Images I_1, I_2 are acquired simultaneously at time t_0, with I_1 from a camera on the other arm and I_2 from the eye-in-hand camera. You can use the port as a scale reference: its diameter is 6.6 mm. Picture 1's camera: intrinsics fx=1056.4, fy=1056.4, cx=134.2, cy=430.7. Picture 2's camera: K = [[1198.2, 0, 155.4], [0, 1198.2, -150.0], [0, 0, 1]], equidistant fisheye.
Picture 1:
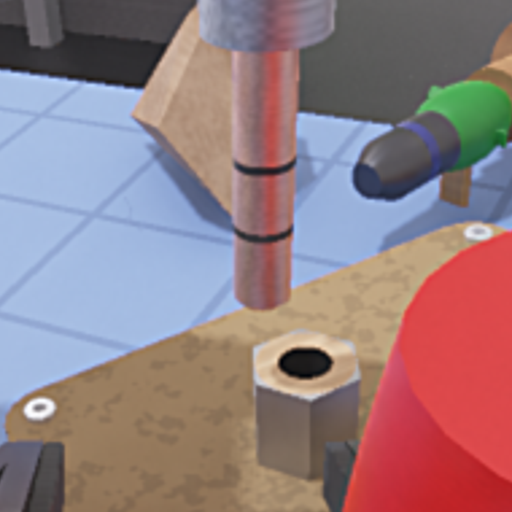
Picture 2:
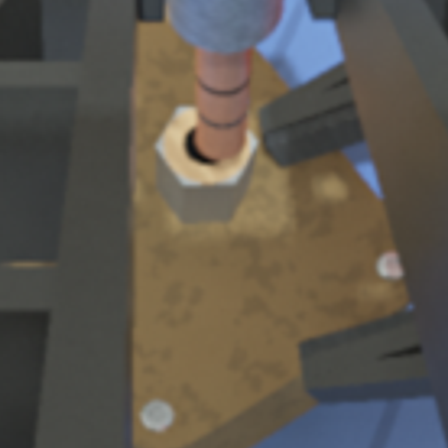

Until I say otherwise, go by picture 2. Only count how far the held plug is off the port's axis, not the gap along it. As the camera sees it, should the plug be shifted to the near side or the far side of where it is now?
the far side

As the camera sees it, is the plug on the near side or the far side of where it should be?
the near side

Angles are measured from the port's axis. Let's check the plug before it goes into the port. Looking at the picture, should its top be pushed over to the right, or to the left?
Right

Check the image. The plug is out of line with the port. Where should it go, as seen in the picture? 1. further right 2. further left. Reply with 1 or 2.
2
